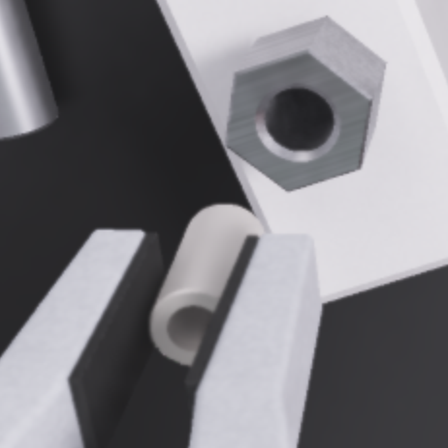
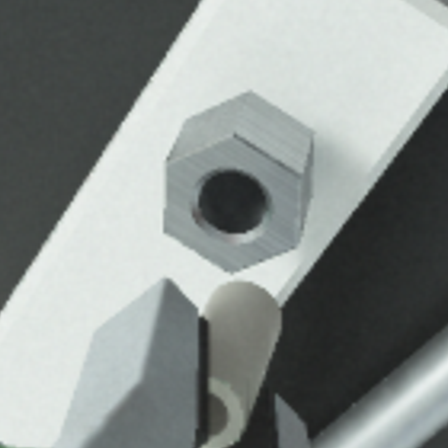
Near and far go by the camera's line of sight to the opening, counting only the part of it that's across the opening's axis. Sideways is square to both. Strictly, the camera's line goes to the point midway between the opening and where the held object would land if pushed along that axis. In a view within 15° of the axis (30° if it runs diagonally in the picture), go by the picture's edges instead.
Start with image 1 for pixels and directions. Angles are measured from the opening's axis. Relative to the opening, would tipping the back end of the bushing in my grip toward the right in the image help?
No
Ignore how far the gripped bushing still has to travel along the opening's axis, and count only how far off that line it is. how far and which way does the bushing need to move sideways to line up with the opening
1.3 mm right
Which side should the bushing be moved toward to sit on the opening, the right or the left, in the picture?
right
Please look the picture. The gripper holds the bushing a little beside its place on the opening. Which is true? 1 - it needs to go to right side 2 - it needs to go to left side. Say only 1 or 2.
1
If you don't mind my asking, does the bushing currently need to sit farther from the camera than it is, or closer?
closer
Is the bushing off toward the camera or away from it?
away
